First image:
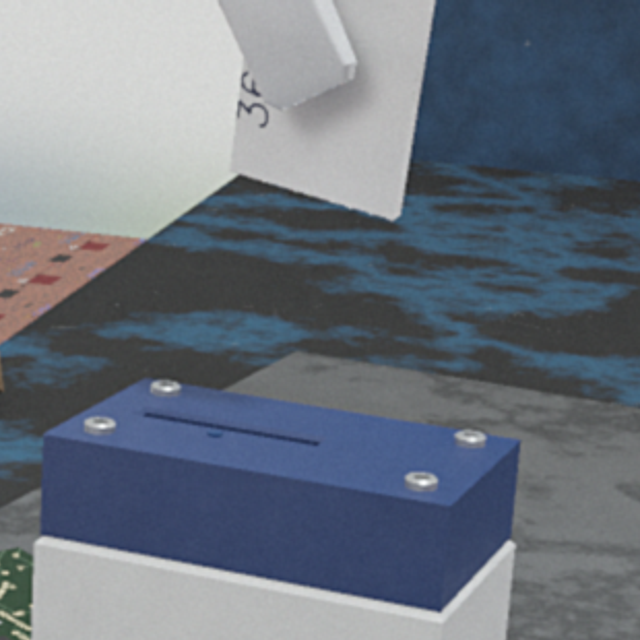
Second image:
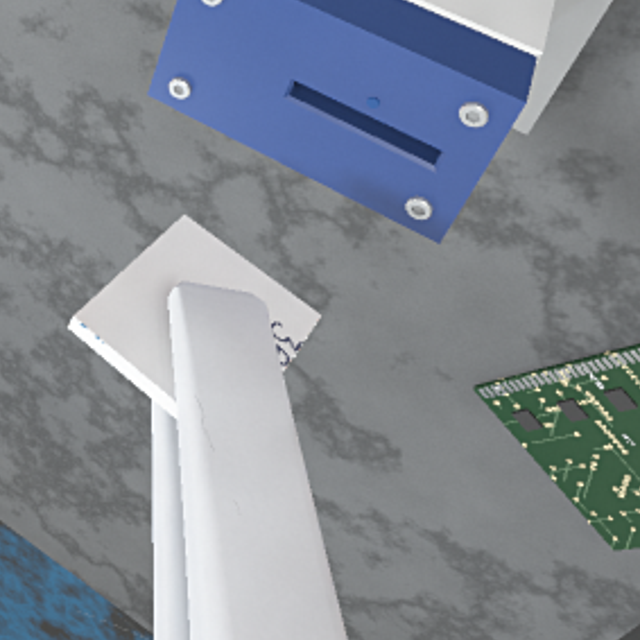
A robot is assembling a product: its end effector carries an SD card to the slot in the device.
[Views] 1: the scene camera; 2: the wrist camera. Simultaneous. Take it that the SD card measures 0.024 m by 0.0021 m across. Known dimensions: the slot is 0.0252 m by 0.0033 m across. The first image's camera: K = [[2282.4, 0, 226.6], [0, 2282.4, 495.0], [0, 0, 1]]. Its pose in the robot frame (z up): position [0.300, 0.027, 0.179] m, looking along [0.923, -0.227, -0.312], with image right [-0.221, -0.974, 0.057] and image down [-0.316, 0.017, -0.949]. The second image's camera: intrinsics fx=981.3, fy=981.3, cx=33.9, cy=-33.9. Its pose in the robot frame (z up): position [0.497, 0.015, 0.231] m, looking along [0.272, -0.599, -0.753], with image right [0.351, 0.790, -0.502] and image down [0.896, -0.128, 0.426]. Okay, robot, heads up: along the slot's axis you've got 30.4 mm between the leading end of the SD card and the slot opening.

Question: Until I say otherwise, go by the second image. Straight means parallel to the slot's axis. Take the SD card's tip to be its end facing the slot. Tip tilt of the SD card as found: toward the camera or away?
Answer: As found, the tip is tilted 10.4° away from the camera.
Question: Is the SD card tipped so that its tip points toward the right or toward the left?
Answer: Its tip points toward the right.
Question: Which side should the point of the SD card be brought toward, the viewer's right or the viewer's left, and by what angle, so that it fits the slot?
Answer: The viewer's left, 7.7°
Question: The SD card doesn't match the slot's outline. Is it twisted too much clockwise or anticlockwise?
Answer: clockwise
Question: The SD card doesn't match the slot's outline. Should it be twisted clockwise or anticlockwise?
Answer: anticlockwise
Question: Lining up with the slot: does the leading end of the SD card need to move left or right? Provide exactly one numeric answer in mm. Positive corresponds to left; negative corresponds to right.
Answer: -5.9
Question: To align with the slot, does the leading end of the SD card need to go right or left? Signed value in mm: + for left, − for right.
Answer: -5.9
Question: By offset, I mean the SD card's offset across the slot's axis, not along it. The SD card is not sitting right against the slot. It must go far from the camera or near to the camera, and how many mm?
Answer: Near to the camera, by 10.5 mm.
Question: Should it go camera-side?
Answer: Yes.
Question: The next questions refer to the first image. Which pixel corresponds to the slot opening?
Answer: (229, 425)
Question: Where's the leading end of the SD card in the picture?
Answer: (313, 193)
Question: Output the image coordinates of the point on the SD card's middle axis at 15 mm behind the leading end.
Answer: (328, 86)
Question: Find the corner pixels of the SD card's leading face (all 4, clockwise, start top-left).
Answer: (229, 171), (236, 167), (399, 215), (393, 221)
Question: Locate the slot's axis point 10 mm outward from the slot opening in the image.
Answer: (233, 353)
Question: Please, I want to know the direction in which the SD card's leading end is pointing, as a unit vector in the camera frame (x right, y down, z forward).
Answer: [-0.11, 0.85, 0.51]
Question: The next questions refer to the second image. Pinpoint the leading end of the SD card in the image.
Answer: (248, 267)
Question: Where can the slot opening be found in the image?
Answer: (362, 124)
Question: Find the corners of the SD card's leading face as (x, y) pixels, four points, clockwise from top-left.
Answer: (185, 213), (322, 314), (315, 324), (179, 223)
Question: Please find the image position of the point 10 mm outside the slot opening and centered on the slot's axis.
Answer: (346, 159)
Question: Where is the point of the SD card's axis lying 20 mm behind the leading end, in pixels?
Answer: (188, 336)
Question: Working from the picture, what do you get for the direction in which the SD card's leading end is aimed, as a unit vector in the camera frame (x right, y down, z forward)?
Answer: [0.57, -0.21, 0.79]
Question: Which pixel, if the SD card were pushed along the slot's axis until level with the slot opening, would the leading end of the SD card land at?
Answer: (307, 152)
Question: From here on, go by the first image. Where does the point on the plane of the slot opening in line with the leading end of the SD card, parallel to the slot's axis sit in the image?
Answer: (298, 414)
